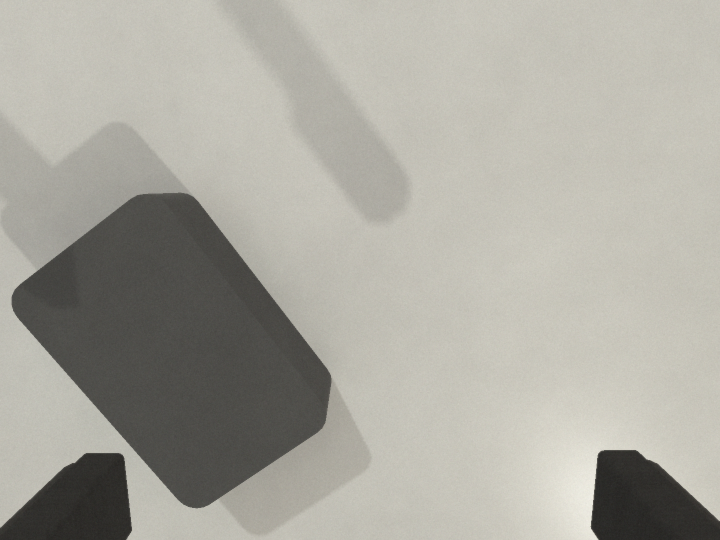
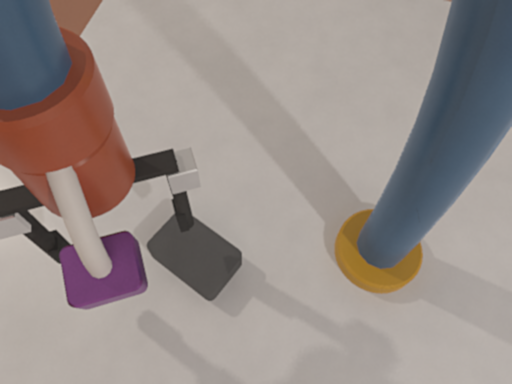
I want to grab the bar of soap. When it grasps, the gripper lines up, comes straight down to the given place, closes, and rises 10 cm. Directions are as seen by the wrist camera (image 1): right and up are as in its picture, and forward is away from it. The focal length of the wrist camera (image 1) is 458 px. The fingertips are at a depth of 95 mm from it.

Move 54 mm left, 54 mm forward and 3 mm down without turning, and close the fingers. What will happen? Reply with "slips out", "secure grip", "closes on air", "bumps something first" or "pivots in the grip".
secure grip

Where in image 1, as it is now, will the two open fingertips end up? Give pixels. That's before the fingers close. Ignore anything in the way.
(47, 420) and (343, 418)

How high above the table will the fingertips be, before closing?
16 mm
